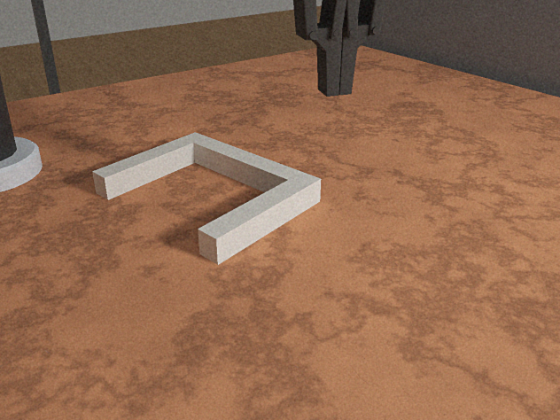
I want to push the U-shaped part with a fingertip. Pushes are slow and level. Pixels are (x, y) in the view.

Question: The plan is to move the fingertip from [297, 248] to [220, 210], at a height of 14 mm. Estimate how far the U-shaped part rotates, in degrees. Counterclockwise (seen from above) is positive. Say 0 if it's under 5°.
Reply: -12
